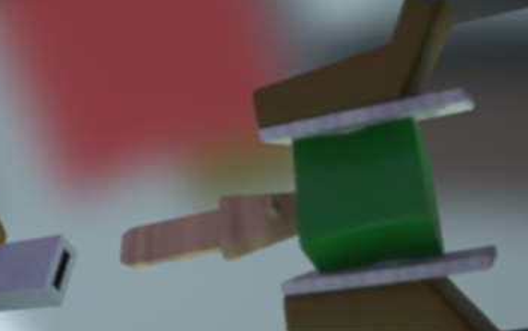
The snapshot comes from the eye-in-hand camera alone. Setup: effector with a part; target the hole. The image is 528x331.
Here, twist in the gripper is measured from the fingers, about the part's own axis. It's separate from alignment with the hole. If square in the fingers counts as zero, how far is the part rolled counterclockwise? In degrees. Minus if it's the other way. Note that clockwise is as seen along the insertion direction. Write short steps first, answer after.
Across its tip, its midline runs from [121, 263] to [123, 236]
Square in the fingers, that would run from [125, 264] to [119, 235]
So it's rolled about 29° clockwise
=> -29

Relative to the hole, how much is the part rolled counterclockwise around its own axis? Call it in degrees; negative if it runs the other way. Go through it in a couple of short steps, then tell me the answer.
Across its tip, its midline runs from [121, 263] to [123, 236]
Matched to the hole, that would run from [120, 262] to [125, 238]
So it's rolled about 12° counterclockwise
=> 12

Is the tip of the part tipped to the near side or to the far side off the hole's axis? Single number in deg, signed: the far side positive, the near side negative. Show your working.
If it were straight, the part would be seen about 59° from end-on
It's seen about 62° from end-on
Its rear end leans 62 - 59 = 3° to the far side, so its tip points to the near side
=> -3

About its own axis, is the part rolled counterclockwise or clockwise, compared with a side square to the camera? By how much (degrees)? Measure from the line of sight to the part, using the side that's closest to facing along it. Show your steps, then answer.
Across its tip, its midline runs from [121, 263] to [123, 236]
Square to the camera, that would run from [125, 264] to [119, 235]
So it's rolled about 30° clockwise
=> 30° clockwise

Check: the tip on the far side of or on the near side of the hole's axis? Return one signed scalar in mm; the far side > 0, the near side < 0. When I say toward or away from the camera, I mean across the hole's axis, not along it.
5.6

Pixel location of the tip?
[122, 249]

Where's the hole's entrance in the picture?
[61, 269]

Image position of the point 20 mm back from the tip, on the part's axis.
[242, 225]

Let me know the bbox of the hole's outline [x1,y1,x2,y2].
[51, 247, 70, 292]

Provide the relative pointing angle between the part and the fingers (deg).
5

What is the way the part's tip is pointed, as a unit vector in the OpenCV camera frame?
[-0.83, 0.23, 0.51]

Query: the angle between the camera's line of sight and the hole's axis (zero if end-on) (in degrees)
55

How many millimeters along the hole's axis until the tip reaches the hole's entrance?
8.0 mm

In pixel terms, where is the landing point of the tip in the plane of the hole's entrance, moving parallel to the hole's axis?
[80, 256]

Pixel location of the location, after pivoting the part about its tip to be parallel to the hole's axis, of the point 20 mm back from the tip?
[241, 230]
